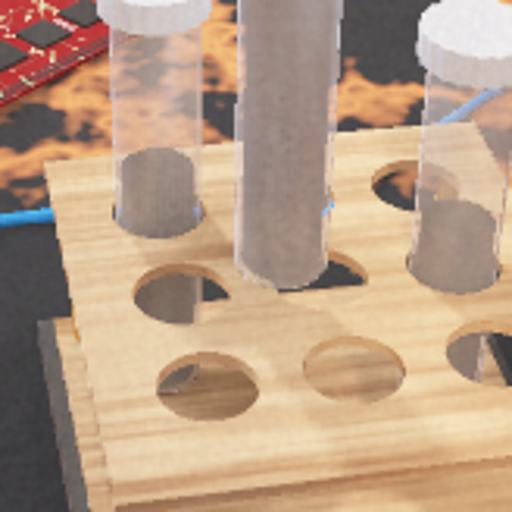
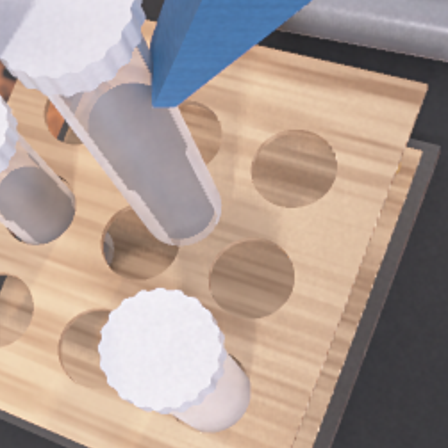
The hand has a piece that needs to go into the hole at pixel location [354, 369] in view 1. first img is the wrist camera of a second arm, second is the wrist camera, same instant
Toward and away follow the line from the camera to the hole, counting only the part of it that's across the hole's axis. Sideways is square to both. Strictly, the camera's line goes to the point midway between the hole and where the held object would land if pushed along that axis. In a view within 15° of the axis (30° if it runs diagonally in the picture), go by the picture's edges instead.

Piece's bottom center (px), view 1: [280, 263]
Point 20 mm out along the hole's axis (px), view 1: [362, 265]
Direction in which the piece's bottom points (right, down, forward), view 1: [0.03, 0.69, 0.72]
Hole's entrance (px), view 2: [181, 137]
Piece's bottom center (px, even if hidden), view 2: [182, 209]
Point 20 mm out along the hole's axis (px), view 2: [162, 98]
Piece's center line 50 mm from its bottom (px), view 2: [120, 108]
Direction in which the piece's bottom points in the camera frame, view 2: [0.35, 0.26, 0.90]
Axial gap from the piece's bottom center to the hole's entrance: 9.1 mm
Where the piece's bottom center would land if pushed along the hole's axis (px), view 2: [191, 223]
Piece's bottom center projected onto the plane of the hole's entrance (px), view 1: [278, 308]
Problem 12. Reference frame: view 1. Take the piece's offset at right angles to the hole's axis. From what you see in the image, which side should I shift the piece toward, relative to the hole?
The right
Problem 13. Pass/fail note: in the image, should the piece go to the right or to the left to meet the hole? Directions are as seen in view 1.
To the right
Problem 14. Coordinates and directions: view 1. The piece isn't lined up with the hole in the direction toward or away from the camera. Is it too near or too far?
Too far
